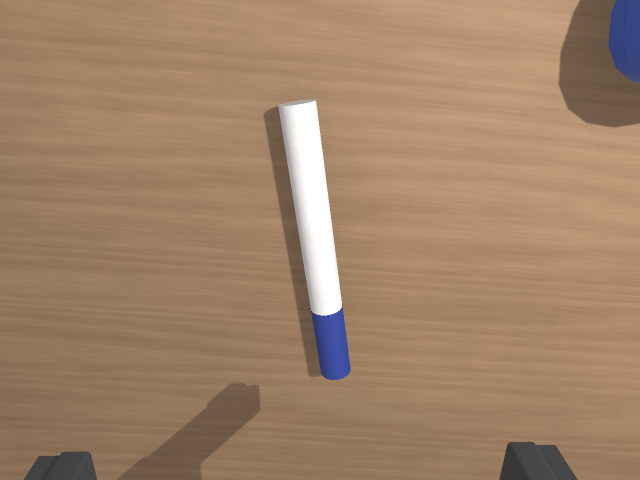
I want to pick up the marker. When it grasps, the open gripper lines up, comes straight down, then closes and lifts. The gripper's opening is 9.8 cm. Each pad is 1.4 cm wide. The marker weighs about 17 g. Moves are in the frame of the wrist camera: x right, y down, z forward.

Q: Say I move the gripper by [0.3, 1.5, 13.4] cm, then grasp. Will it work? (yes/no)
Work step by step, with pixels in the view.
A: Open fingertips: [226, 373] and [407, 370]
Their height above the table: 0.8 cm
Way in: clear.
The fingers overlap it by 0.9 cm from their tips.
Width at the pads: 1.6 cm
Once gripped, the pads press on it head-on.
Weight: about 17 g
Center of mass: [318, 253], 6.8 cm horizontally from the middle of where it's gripped
The pads can hold that.
Answer: yes

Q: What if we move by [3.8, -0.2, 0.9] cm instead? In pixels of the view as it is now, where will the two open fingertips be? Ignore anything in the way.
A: [261, 451] and [629, 443]

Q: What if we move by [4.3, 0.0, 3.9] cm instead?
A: [289, 413] and [584, 408]

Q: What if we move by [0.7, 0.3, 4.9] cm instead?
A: [186, 410] and [464, 405]

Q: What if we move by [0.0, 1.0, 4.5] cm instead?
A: [162, 435] and [449, 429]

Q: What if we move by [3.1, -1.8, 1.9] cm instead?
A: [240, 378] and [580, 372]
